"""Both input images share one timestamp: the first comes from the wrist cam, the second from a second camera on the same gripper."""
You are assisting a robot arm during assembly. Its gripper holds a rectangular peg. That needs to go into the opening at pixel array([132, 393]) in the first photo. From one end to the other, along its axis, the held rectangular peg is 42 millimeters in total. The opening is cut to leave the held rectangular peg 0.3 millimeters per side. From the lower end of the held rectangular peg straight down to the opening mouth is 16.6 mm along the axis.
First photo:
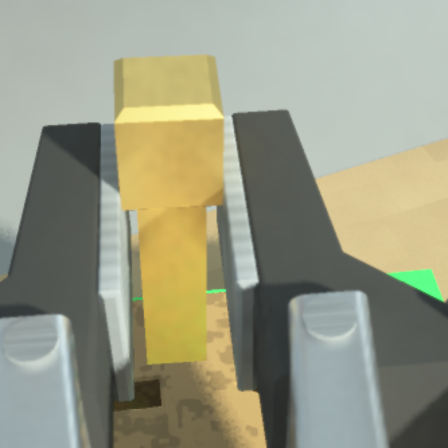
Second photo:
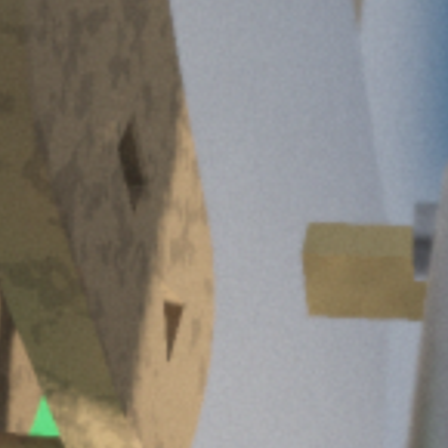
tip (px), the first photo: (176, 349)
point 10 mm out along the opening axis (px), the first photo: (126, 350)
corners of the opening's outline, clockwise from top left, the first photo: (104, 383), (159, 377), (161, 404), (105, 410)
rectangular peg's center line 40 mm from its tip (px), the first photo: (167, 99)
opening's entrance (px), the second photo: (134, 168)
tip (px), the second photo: (307, 269)
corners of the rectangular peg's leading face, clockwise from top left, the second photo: (308, 221), (314, 284), (308, 316), (301, 253)
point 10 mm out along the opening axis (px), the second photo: (238, 168)
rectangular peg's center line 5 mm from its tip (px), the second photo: (363, 271)
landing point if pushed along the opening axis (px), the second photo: (133, 266)
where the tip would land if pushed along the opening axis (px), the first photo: (181, 423)
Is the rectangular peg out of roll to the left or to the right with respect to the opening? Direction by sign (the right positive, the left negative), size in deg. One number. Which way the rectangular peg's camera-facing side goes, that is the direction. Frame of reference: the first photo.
-1.5
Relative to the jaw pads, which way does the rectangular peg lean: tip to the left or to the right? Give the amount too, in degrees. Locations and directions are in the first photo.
left, 1.6 degrees
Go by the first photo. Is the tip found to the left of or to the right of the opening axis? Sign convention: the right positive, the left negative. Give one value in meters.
0.0065
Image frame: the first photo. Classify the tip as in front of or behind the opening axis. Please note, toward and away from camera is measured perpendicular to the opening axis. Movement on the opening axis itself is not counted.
in front
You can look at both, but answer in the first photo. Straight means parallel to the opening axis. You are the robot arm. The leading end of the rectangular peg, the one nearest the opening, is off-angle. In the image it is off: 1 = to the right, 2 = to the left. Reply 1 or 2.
2
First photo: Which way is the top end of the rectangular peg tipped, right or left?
It's tipped right.
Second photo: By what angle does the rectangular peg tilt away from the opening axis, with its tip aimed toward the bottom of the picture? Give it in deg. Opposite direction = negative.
-1.2
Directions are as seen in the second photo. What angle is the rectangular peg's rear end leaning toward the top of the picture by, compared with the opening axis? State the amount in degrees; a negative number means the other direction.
-1.2
